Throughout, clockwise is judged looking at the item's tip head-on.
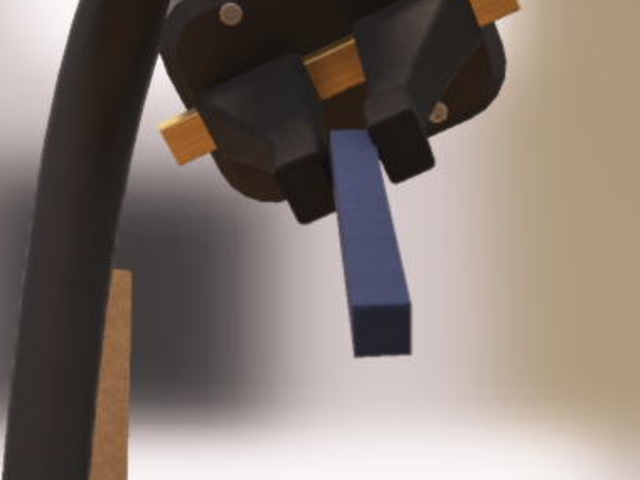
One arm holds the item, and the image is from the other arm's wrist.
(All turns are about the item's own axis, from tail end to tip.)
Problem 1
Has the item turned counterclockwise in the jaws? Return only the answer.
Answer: No
